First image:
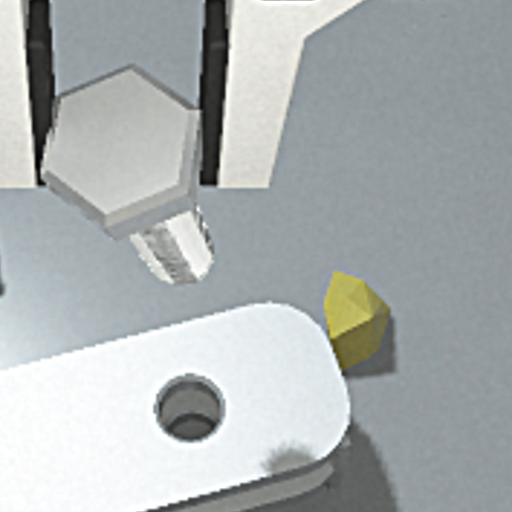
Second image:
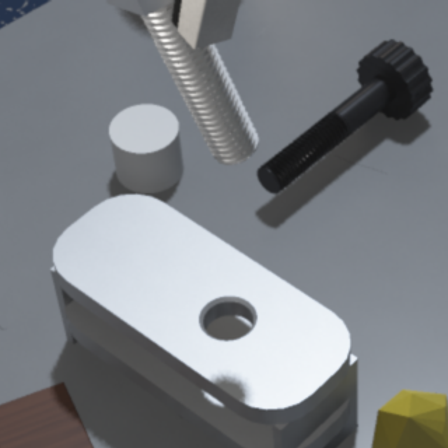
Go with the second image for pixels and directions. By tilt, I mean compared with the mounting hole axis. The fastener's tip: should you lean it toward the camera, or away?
toward
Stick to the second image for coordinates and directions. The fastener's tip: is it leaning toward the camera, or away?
away
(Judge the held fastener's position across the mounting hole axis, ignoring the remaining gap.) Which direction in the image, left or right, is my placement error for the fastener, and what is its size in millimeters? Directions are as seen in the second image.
Right, 6.2 mm
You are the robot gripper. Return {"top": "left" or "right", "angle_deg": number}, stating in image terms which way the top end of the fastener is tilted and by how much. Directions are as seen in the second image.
{"top": "left", "angle_deg": 15}
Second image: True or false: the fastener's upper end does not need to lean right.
false
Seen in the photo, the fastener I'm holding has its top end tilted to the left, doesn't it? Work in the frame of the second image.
Yes
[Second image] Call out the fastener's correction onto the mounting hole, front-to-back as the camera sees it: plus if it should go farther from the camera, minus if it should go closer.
-3.0 mm
